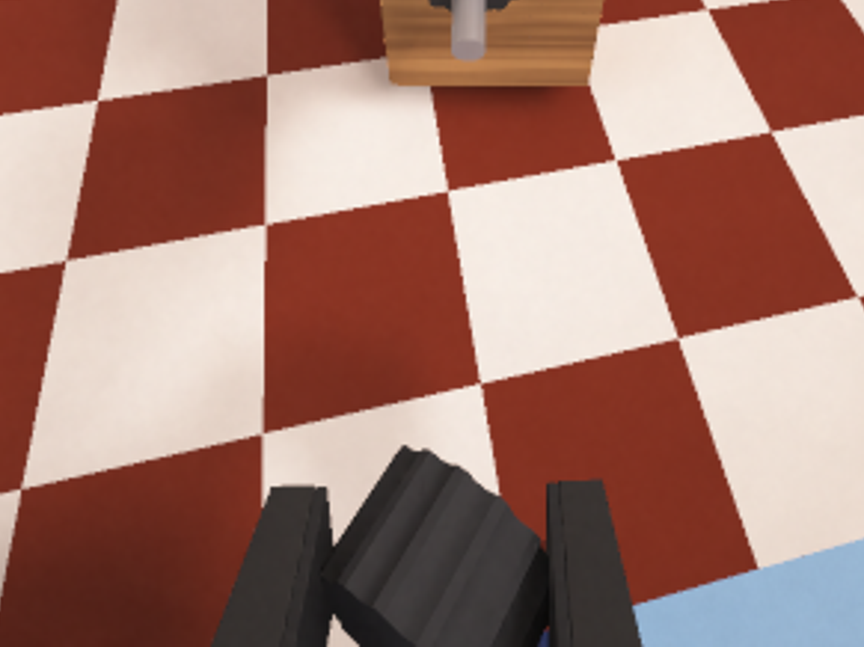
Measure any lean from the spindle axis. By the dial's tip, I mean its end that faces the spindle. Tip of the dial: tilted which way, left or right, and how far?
33.0° to the right
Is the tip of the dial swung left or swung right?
It's swung right.
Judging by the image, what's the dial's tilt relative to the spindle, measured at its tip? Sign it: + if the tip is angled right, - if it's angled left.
33.0°
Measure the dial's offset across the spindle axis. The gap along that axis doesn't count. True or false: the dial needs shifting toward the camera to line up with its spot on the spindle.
True
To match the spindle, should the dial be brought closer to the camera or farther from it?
Closer
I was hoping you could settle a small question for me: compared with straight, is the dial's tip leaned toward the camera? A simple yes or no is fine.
No
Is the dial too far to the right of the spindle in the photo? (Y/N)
Y
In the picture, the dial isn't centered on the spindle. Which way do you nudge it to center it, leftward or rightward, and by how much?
Leftward, 2.3 mm
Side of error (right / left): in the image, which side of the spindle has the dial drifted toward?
Right
